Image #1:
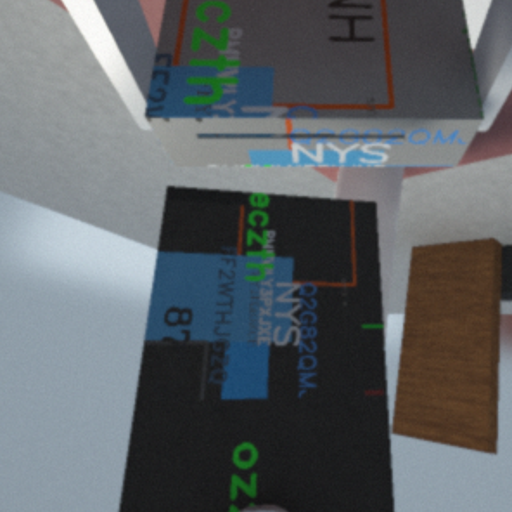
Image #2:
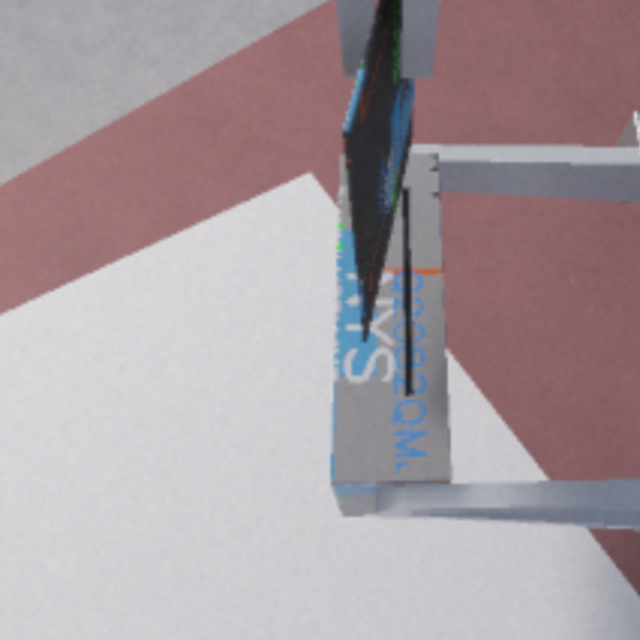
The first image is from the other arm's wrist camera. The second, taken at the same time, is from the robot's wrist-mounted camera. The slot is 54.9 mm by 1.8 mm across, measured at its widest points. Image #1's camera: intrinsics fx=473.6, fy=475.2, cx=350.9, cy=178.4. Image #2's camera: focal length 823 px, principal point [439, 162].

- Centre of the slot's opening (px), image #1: [303, 136]
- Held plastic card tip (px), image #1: [277, 194]
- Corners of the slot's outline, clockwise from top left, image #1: [199, 134], [403, 135], [402, 138], [201, 137]
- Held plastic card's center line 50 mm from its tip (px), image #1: [269, 408]
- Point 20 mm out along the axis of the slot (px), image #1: [302, 206]
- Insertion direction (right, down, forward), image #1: [-0.03, -0.90, 0.43]
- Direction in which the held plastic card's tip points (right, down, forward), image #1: [-0.03, -0.90, 0.43]
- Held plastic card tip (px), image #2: [389, 234]
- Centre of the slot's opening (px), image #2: [408, 284]
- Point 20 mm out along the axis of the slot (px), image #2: [409, 250]
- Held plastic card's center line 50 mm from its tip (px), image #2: [388, 116]
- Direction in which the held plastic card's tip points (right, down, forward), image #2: [-0.05, 0.51, 0.86]
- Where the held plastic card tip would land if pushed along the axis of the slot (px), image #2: [389, 260]
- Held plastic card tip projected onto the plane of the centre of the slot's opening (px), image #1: [279, 144]

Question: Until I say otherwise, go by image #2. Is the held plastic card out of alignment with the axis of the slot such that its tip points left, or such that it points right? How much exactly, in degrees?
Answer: 0°

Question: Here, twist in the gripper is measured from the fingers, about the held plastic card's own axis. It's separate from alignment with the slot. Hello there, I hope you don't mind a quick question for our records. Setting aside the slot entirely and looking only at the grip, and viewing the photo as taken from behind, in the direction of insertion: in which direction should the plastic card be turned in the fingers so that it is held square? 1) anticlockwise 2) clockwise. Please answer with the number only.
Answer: 1

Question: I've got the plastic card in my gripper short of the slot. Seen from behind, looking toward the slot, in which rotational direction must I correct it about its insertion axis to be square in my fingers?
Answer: Counter-clockwise

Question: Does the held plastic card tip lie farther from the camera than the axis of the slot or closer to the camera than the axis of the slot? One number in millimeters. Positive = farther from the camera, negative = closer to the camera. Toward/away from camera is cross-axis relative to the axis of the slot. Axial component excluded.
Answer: 6.6

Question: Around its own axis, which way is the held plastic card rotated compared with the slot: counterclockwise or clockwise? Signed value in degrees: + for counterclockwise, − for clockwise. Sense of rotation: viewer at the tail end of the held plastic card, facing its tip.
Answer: -12
